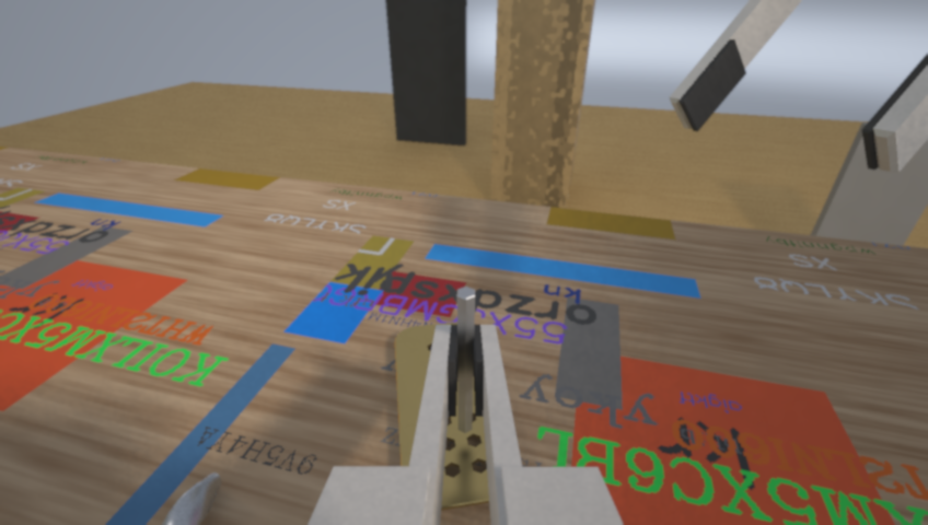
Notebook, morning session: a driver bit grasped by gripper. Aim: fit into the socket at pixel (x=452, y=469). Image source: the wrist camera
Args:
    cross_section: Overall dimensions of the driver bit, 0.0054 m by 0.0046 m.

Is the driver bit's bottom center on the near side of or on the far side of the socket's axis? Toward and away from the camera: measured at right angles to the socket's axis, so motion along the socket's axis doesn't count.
far side
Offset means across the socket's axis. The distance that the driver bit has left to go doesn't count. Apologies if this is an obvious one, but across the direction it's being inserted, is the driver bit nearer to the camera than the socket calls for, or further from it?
further
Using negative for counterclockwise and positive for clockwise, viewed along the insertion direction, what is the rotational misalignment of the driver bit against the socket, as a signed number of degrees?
+10°
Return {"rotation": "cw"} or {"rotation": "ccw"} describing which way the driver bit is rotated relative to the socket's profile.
{"rotation": "cw"}
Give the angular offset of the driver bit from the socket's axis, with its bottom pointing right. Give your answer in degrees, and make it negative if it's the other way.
0
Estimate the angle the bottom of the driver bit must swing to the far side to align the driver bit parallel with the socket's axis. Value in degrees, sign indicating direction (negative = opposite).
-4
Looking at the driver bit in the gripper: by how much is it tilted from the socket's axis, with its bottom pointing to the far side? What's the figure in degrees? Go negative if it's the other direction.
+4
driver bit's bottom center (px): (465, 426)
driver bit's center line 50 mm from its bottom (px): (465, 318)
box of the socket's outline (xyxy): [444, 462, 460, 477]
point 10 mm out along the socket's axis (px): (451, 450)
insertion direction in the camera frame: [0.00, 0.85, 0.53]
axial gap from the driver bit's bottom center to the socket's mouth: 7 mm
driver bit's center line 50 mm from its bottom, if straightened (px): (465, 309)
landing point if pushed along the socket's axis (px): (465, 440)
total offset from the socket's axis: 12 mm
